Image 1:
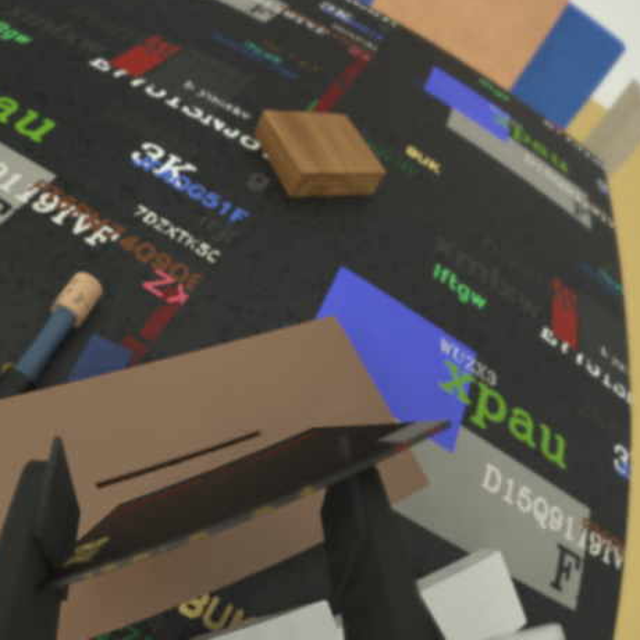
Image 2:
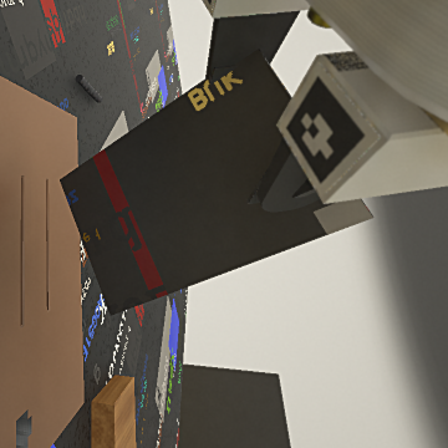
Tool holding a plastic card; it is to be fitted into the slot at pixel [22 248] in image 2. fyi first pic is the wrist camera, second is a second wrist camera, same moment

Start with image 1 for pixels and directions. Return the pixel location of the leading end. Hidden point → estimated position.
x=217, y=468
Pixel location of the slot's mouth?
x=209, y=515
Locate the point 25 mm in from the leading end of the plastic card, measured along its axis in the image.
x=220, y=476
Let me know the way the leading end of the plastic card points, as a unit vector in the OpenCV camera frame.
[0.00, 0.21, 0.98]
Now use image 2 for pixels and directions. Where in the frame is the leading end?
x=83, y=243
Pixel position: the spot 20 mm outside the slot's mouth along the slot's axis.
x=70, y=248
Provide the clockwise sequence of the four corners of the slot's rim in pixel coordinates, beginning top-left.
x=21, y=178, x=23, y=179, x=23, y=322, x=21, y=323
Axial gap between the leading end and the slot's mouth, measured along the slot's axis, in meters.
0.022 m
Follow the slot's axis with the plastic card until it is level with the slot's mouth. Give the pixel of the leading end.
x=33, y=243
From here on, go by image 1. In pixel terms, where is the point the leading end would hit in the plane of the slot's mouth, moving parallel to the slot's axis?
x=195, y=492
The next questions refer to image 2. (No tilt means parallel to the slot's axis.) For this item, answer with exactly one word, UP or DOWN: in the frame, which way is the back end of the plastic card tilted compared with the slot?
UP
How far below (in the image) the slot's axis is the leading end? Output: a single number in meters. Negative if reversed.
-0.002
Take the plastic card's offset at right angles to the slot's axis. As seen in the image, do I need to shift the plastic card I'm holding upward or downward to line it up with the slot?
downward
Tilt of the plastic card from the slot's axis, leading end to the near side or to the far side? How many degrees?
Far side, 18.8 degrees
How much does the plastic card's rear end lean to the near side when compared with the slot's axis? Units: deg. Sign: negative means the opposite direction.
18.8
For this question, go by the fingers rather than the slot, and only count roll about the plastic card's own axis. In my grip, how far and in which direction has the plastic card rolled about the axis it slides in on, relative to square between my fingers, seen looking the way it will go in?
21.7° counterclockwise
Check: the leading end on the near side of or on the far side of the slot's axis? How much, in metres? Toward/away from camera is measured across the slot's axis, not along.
Far side, 0.008 m
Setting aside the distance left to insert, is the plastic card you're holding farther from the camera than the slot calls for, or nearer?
Farther
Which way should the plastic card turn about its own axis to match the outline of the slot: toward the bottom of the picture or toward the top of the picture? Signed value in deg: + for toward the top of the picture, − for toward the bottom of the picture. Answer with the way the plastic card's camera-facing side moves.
0.6
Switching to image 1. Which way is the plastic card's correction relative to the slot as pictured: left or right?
Right
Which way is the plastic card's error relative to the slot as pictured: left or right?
Left
